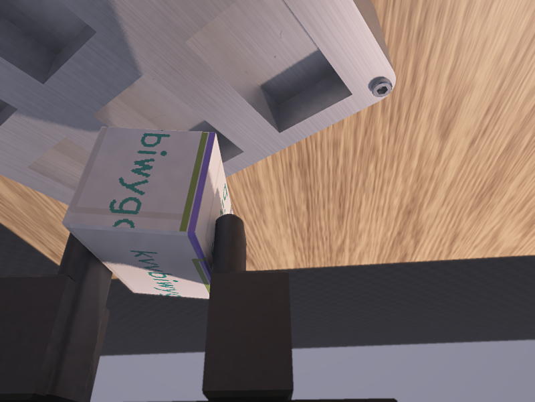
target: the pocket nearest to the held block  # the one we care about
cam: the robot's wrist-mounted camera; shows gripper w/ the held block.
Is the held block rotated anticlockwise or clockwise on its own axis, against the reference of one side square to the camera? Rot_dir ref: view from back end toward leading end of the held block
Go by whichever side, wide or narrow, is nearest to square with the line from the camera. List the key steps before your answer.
Across its leading end, its midline runs from (134,177) to (225,183)
Square to the camera, that would run from (132,168) to (224,191)
So it's rolled about 20° anticlockwise
Final answer: Anticlockwise
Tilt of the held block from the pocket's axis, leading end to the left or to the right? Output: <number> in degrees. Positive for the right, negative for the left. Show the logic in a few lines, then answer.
Leading end at (179,180)
20 mm back along its center line: (164,240)
If it were straight, that would be at (170,239)
The difference has a component of 6.1 px to the left
At about 3.78 px/mm, that's 6.1 / 3.78 = 1.6 mm
Its back end leans asin(1.6 / 20) = 5° that way, so its leading end points to the right
Final answer: +5
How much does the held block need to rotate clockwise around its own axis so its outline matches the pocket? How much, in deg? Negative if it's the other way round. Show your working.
Across its leading end, its midline runs from (134,177) to (225,183)
Matched to the pocket, that would run from (150,192) to (212,166)
So it's rolled about 36° clockwise
Final answer: -36
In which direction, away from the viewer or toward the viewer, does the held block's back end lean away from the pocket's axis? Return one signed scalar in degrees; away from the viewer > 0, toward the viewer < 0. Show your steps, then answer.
If it were straight, the held block would be seen about 54° from end-on
It's seen about 59° from end-on
Its back end leans 59 - 54 = 5° away from the viewer, so its leading end points toward the viewer
Final answer: +5
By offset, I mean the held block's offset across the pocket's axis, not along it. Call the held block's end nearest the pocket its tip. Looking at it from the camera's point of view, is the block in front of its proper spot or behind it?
front
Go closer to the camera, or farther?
Farther.
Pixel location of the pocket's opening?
(172,134)
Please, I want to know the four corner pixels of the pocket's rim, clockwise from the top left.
(92,115), (146,72), (244,151), (191,179)
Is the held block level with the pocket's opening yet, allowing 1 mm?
No
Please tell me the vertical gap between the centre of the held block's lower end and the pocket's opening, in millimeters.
30.7 mm
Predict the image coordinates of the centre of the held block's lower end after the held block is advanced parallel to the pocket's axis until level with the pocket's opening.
(190,108)
